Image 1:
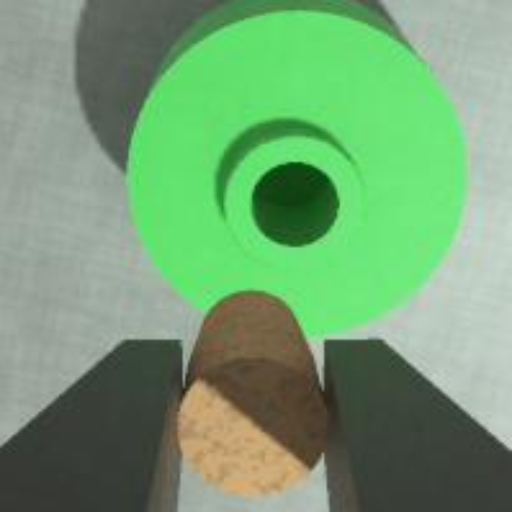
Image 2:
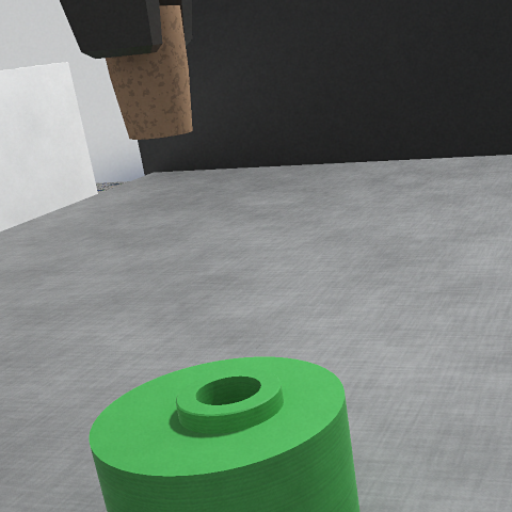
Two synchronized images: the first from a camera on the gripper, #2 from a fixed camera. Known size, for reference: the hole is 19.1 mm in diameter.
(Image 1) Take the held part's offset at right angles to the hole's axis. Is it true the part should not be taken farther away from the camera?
No

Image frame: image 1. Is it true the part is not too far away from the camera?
Yes

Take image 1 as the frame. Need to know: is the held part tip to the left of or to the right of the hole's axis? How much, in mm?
left, 9 mm

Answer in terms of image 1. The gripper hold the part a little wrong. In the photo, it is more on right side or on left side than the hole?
Left side

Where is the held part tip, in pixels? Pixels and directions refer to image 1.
[250, 336]

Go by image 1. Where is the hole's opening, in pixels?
[294, 204]

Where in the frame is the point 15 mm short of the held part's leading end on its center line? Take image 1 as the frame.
[251, 379]

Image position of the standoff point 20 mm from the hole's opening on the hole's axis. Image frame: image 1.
[298, 234]

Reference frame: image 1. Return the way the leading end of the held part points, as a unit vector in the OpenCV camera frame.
[-0.01, -0.24, 0.97]

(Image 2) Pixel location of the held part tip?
[161, 134]

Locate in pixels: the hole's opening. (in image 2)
[228, 390]

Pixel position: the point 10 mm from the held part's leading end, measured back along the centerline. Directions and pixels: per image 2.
[153, 93]

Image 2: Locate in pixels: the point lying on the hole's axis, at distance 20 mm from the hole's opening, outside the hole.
[216, 326]

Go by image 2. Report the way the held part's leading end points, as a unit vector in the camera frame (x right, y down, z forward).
[0.10, 0.94, 0.34]

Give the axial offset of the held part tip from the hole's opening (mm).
75 mm

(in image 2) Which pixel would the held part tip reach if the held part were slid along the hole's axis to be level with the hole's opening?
[213, 405]

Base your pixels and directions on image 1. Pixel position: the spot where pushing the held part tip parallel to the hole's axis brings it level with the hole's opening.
[250, 194]

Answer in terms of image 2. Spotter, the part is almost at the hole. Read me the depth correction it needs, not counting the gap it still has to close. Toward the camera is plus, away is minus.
-8 mm

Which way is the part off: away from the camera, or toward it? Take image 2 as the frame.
toward
